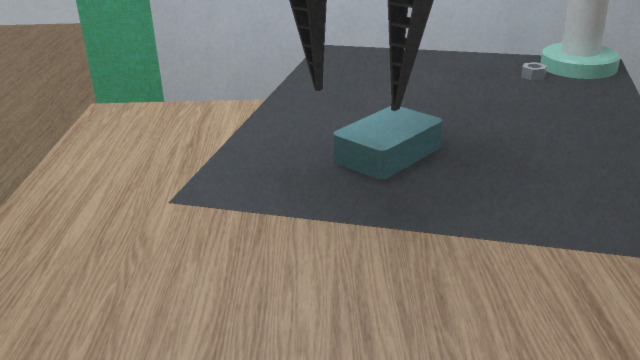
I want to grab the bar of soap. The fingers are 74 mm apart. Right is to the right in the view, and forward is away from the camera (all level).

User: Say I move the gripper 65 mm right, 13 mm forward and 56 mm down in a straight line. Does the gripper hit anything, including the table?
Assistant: Yes
